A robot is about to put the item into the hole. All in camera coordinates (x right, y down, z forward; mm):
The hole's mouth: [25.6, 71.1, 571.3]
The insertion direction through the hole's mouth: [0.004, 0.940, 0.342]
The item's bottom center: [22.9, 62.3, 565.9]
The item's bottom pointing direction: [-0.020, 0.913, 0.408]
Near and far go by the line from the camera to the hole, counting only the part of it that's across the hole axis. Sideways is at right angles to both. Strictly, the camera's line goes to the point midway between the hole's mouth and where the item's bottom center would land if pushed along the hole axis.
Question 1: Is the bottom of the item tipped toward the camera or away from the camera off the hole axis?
Away
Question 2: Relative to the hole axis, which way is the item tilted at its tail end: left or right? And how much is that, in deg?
2° right
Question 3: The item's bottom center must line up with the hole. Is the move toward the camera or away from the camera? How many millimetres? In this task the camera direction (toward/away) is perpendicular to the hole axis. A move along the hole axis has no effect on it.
2.2 mm away
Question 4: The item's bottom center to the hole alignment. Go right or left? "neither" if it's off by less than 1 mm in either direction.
Right
